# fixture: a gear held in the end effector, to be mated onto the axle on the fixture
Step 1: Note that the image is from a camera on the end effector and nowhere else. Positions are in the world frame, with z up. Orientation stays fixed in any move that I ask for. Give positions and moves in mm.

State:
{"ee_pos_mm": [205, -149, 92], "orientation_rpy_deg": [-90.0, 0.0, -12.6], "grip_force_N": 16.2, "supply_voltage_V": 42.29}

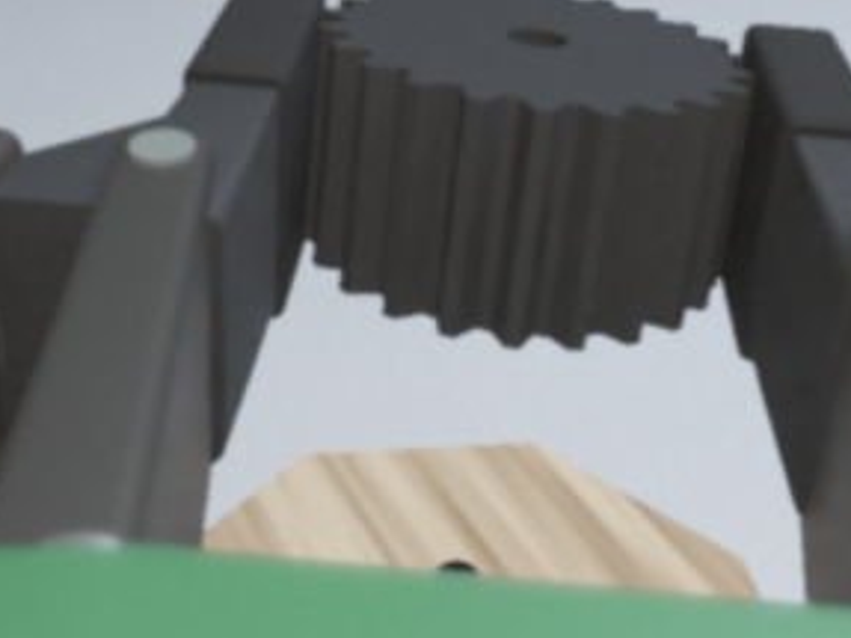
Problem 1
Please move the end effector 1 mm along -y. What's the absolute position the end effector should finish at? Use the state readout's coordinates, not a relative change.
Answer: [205, -150, 92]

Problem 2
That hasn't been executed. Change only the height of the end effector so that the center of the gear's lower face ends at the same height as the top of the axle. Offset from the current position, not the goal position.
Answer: [0, 0, -44]
